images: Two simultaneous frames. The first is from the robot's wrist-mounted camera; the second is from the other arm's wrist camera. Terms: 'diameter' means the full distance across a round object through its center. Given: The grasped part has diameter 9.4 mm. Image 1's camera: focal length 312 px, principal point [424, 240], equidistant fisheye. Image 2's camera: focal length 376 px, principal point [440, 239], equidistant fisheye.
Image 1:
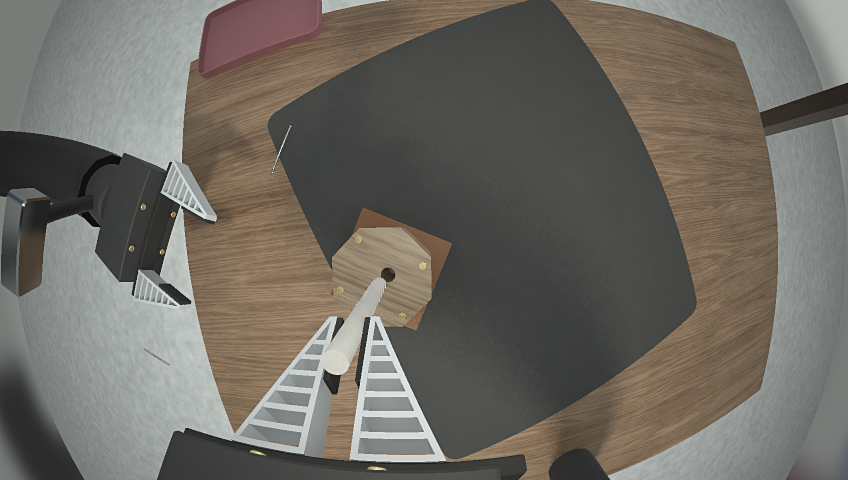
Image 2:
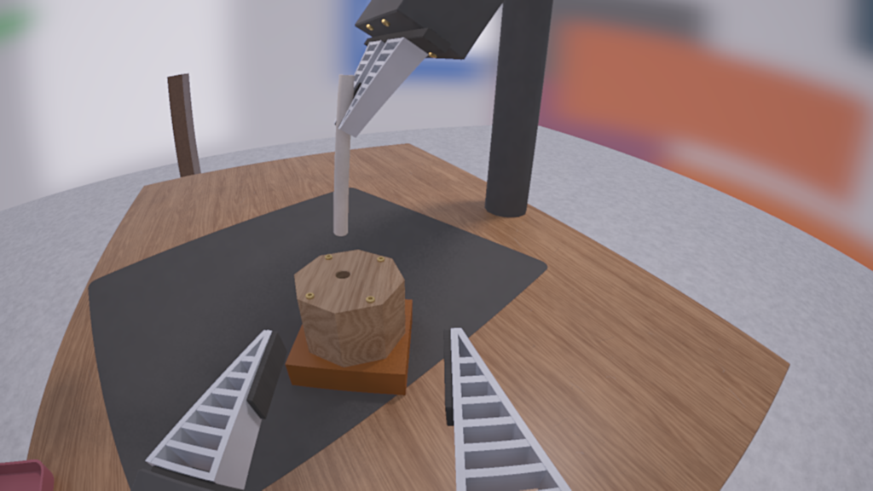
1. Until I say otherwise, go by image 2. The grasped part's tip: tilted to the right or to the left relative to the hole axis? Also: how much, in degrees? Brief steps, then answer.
Tip at [340, 233]
50 mm back along its center line: [342, 159]
If it were straight, that would be at [335, 160]
The difference has a component of 6.6 px to the right
At about 1.61 px/mm, that's 6.6 / 1.61 = 4.1 mm
Its rear end leans asin(4.1 / 50) = 5° that way, so its tip points to the left
Answer: Left, 5°

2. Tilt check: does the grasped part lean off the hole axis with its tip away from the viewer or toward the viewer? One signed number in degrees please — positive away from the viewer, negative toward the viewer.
-1

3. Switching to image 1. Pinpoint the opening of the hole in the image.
[387, 275]

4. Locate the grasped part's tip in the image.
[379, 284]

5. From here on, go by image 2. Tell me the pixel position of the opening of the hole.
[343, 274]

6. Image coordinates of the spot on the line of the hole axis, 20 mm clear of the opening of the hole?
[340, 249]

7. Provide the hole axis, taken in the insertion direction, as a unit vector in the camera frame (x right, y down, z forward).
[-0.04, 0.89, 0.46]

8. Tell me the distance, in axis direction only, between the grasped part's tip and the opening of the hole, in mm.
32.7 mm

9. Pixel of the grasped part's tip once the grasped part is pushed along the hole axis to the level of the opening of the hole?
[344, 274]

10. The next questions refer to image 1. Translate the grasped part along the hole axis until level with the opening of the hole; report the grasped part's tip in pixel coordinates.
[386, 276]
